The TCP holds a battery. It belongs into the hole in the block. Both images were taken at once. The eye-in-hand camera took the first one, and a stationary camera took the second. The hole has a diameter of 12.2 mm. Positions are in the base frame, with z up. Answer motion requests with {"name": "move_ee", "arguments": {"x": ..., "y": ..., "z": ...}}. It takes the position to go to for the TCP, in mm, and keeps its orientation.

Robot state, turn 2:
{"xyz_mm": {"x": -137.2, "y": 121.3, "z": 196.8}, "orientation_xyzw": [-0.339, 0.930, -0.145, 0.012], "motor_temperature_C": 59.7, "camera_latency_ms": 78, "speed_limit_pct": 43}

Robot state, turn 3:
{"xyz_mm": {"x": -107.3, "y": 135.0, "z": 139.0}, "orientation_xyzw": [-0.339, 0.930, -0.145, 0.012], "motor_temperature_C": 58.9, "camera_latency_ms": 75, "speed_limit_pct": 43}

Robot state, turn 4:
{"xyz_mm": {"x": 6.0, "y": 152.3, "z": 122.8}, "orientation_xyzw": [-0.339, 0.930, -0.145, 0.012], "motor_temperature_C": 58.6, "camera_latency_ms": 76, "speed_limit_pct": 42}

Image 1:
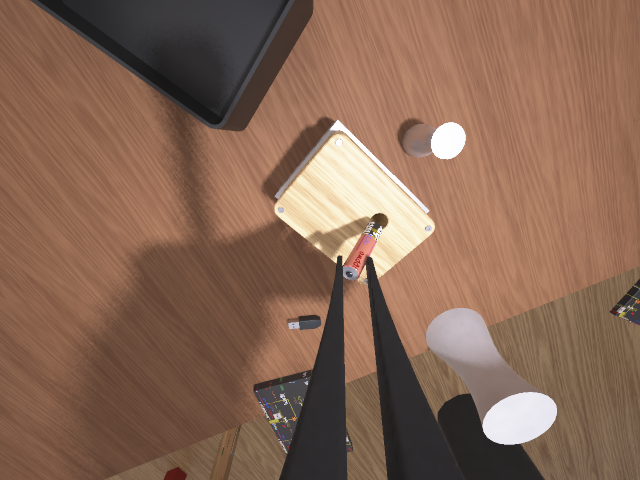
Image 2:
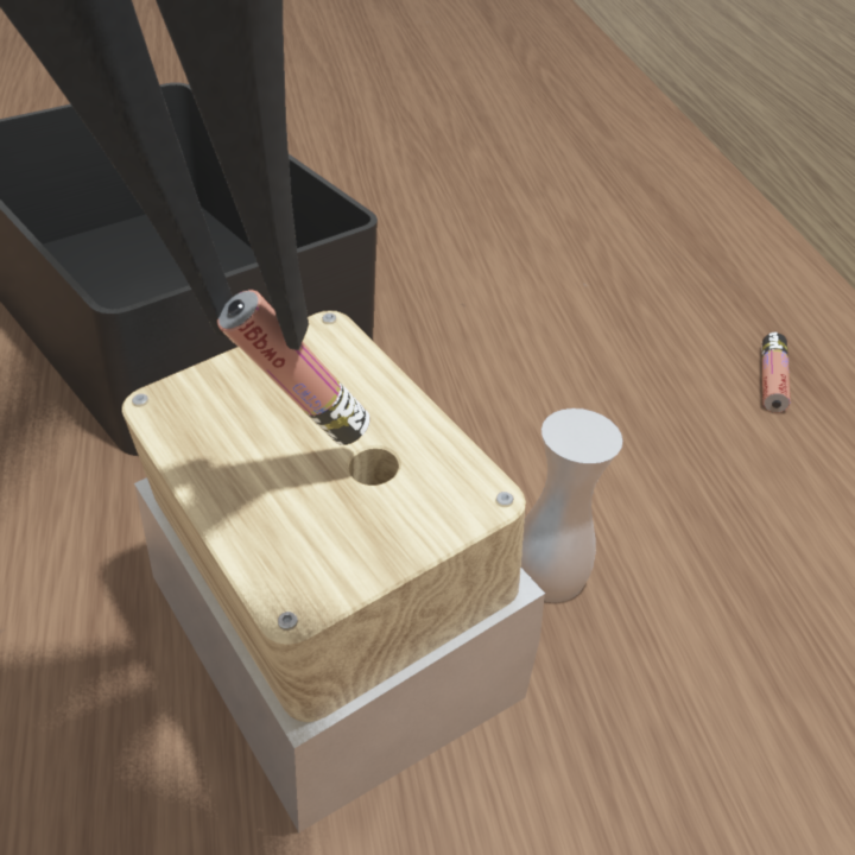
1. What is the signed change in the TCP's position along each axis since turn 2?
{"x": 143.2, "y": 31.0, "z": -74.0}
